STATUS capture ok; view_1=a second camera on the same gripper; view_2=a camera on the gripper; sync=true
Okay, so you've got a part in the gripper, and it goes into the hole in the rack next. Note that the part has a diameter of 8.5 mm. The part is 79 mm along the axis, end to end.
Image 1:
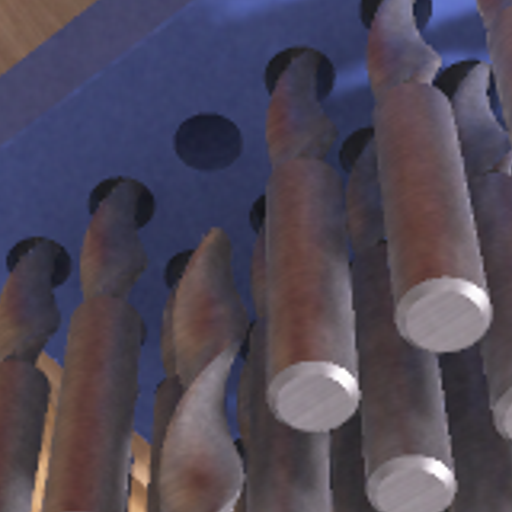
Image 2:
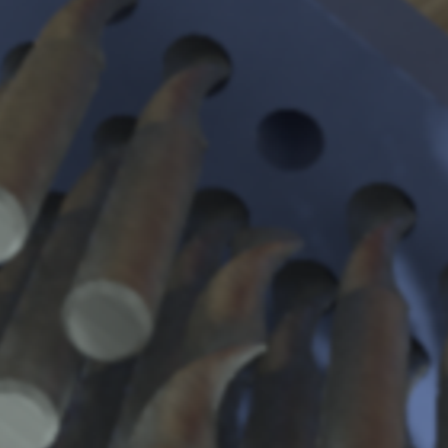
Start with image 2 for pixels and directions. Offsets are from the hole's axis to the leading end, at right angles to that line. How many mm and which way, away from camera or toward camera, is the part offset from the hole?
1.5 mm away from the camera.

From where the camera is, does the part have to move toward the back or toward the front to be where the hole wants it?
front

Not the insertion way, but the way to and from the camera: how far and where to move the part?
1.5 mm closer to the camera

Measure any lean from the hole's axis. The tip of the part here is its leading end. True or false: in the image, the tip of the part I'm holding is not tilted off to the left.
True

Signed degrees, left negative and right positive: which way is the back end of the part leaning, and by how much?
-6.2°
